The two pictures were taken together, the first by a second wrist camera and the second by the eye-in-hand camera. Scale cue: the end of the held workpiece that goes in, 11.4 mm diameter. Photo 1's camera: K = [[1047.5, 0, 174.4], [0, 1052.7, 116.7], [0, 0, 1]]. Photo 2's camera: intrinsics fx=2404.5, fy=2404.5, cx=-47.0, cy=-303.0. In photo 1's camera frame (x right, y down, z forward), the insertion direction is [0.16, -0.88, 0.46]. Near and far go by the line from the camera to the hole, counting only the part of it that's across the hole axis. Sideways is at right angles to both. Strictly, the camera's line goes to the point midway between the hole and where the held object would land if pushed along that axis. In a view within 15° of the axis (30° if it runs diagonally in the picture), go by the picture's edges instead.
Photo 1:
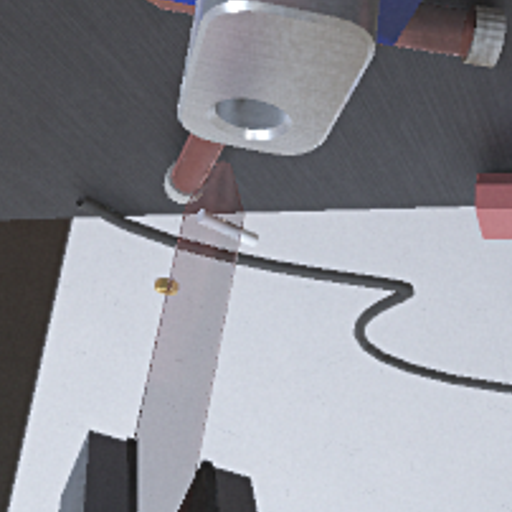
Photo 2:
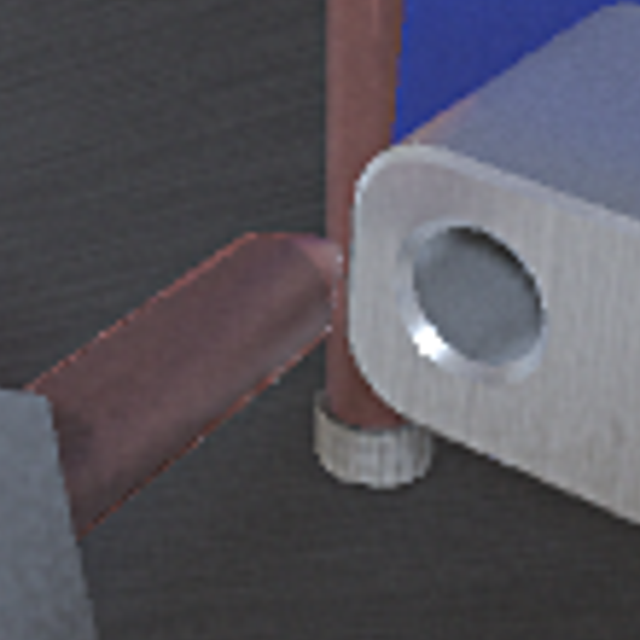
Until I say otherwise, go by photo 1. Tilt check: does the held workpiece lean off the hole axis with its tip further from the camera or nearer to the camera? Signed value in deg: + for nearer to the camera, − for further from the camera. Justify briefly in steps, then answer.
If it were straight, the held workpiece would be seen about 65° from end-on
It's seen about 61° from end-on
Its back end leans 65 - 61 = 4° nearer to the camera, so its tip points further from the camera
So: -4
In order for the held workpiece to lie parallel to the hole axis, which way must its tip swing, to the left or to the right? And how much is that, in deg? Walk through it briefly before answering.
Tip at [224, 165]
50 mm back along its center line: [172, 416]
If it were straight, that would be at [184, 424]
The difference has a component of 12.5 px to the left
At about 5.82 px/mm, that's 12.5 / 5.82 = 2.1 mm
Its back end leans asin(2.1 / 50) = 2° that way, so its tip points to the right
So: 2 deg left
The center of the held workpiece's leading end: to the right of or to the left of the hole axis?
Left
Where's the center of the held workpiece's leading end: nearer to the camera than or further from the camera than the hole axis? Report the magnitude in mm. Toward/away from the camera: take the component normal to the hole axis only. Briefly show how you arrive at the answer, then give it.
Photo 1: tip at [224, 165], hole at [249, 119]
Photo 2: tip at [328, 252], hole at [469, 302]
Let g be the gap along the axis, d the offset away from photo 1's camera, and s the offset to the right in photo 1
s ≈ -3.3 mm
In photo 1 it looks 9.5 mm out along the axis: 0.89 g + 0.46 d = 9.5
In photo 2 it looks -11.1 mm across the axis (down is positive): -0.73 d + 0.68 s = -11.1
Solving: g = 4.4 mm, d = 12.1 mm
So: 12.1 mm further
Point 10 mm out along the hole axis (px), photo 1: [242, 167]
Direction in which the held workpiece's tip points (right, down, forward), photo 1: [0.20, -0.83, 0.52]
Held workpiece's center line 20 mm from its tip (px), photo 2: [219, 335]
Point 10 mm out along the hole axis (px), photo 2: [413, 346]
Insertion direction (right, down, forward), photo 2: [0.65, -0.21, 0.73]
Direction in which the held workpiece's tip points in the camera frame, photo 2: [0.59, -0.17, 0.79]
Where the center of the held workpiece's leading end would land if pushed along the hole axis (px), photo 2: [354, 234]
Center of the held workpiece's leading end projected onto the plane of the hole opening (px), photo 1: [227, 144]
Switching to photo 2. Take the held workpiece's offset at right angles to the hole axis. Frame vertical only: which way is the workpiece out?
Toward the top
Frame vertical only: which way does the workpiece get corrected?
Toward the bottom
